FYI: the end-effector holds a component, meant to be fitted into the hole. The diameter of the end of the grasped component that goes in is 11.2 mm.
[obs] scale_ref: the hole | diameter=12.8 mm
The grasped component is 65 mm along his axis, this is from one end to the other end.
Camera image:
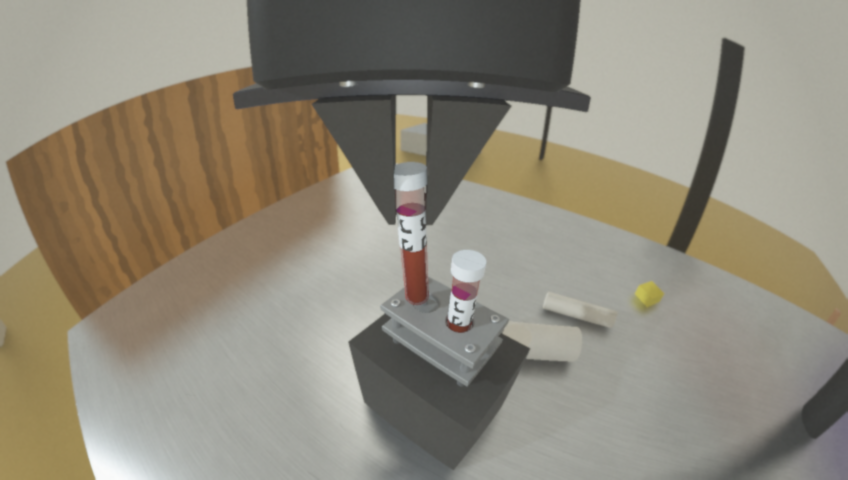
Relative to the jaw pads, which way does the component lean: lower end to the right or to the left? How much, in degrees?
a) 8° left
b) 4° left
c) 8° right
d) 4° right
d
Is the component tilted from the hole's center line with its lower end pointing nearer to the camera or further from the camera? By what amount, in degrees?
1° further
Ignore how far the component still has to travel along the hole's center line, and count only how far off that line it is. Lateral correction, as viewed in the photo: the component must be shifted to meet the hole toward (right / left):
Right
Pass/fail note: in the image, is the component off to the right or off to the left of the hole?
Off to the left
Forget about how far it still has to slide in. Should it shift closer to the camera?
No
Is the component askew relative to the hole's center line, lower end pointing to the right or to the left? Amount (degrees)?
4° right
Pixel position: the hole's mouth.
x=426, y=302
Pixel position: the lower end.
x=417, y=297
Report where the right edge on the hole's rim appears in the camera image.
x=439, y=302
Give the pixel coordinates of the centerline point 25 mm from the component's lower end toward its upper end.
x=414, y=256
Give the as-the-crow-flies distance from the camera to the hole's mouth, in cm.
15.1 cm
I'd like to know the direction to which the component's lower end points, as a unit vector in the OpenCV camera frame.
[0.05, 0.82, 0.58]
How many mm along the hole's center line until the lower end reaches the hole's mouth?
5 mm
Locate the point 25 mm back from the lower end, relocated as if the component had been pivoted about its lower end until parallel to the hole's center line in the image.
x=418, y=255
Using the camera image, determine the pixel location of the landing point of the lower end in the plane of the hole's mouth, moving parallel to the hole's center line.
x=417, y=304
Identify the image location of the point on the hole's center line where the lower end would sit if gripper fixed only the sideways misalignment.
x=427, y=295
